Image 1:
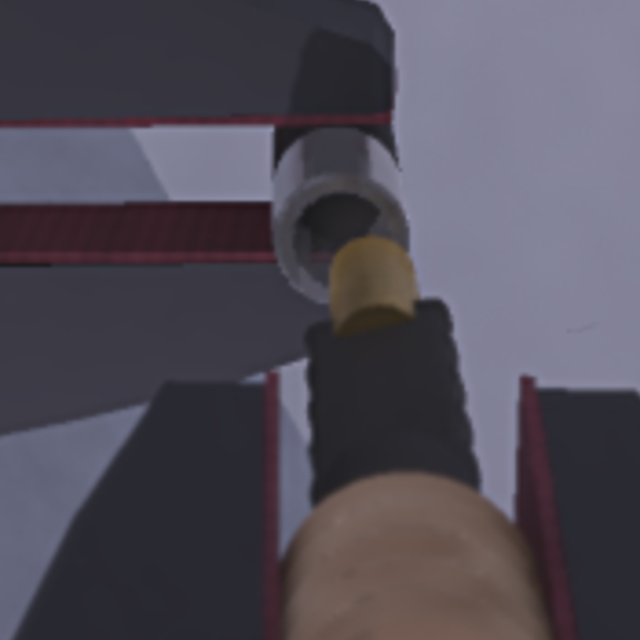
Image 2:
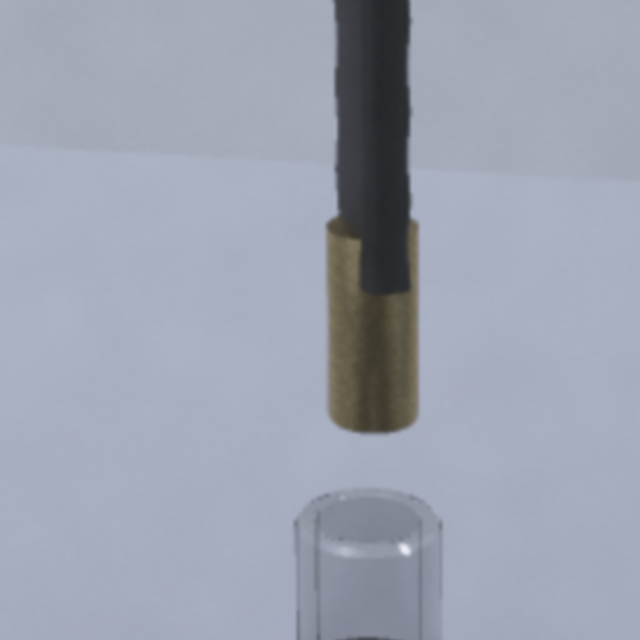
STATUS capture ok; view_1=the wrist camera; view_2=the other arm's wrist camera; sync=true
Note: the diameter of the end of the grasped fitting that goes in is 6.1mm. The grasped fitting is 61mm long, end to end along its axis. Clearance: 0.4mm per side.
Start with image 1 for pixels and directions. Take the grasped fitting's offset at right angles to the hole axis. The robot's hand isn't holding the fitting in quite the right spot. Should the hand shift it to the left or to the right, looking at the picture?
It should shift it to the left.
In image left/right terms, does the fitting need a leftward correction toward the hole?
Yes
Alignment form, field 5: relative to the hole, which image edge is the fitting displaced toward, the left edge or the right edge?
Right edge
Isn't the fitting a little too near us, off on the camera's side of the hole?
No
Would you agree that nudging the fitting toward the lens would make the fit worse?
No
